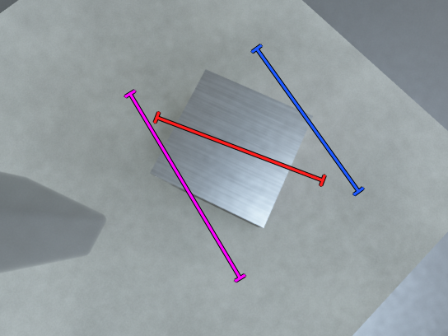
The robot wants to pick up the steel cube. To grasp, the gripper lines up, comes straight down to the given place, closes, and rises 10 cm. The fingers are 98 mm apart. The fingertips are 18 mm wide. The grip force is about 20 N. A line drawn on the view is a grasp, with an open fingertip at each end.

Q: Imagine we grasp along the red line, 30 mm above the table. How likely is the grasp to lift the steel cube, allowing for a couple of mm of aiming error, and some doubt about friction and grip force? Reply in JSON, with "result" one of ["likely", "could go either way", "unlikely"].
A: {"result": "likely"}
